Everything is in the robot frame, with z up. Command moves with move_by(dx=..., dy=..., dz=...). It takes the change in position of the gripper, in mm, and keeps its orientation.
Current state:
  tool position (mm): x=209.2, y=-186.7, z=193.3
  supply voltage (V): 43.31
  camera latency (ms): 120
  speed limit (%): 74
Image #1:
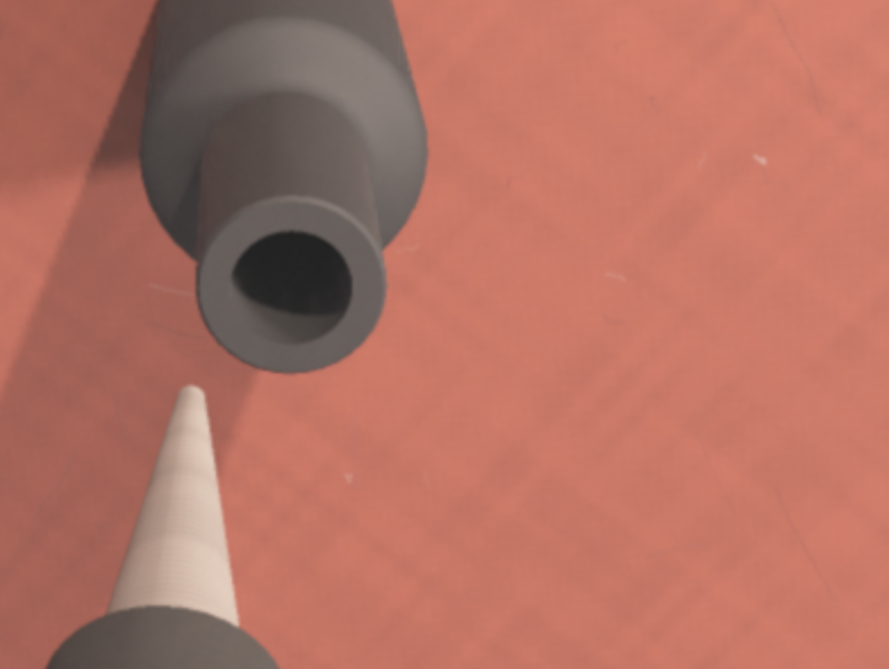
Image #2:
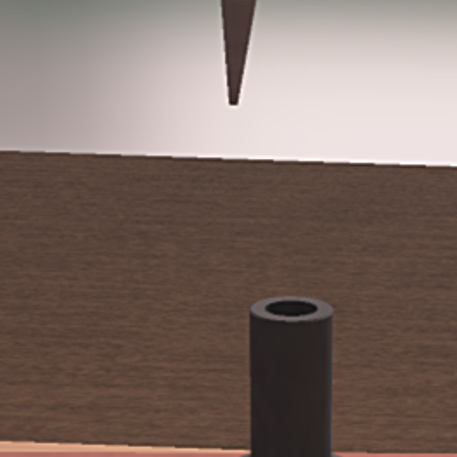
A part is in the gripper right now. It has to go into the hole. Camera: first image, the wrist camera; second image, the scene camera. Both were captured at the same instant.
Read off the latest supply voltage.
43.31 V
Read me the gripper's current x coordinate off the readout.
209.2 mm
